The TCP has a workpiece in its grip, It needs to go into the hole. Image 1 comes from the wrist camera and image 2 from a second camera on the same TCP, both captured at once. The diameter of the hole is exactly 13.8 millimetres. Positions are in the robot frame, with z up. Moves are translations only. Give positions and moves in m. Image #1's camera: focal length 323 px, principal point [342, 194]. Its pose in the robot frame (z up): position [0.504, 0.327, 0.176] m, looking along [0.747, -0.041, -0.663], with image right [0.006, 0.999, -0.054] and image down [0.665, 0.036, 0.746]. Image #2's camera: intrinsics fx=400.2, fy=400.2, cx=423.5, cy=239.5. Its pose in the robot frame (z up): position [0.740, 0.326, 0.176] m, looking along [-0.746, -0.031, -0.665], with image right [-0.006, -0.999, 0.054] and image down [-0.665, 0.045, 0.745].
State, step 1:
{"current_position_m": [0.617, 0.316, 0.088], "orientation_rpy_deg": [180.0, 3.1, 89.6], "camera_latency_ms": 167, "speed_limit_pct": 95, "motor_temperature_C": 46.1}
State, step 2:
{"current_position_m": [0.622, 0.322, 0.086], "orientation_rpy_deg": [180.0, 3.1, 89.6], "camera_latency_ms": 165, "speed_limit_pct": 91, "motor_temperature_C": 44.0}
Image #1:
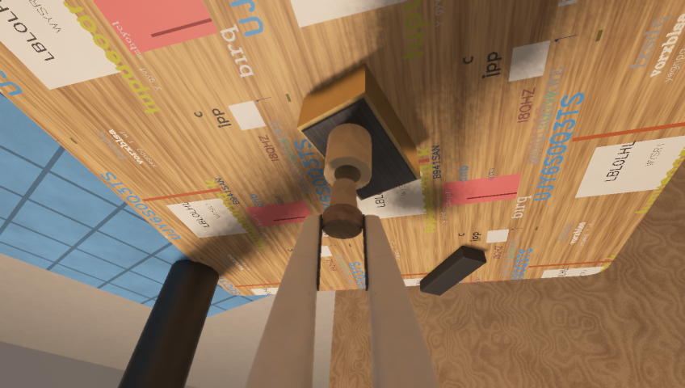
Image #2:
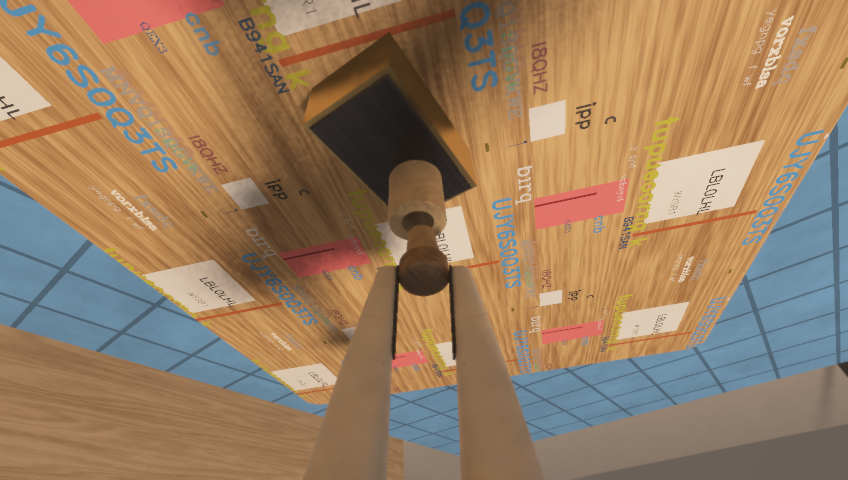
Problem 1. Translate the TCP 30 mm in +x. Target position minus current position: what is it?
[0.030, 0.000, 0.000]
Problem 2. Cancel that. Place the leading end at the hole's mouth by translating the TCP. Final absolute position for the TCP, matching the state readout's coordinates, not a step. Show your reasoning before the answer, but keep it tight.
Now at [0.622, 0.322, 0.086]
Move by [0.000, 0.001, -0.007]
x: 0.622 + 0.000 = 0.622
y: 0.322 + 0.001 = 0.323
z: 0.086 - 0.007 = 0.079
Answer: [0.622, 0.323, 0.079]
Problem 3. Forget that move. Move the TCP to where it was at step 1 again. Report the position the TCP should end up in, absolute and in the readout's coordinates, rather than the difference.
[0.617, 0.316, 0.088]
